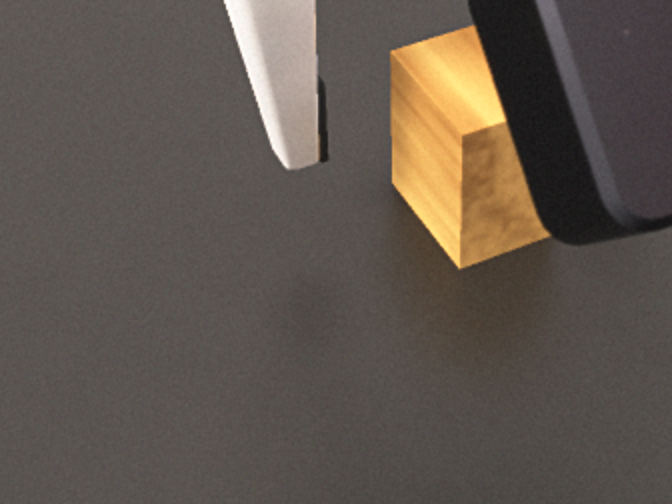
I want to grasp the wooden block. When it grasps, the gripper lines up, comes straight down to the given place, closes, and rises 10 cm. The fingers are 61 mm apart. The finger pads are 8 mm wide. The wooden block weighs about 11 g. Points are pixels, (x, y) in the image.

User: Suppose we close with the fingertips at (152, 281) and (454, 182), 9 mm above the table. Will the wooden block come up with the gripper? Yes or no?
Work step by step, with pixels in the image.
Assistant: Way in: a finger hits the wooden block at (448, 72).
Answer: No
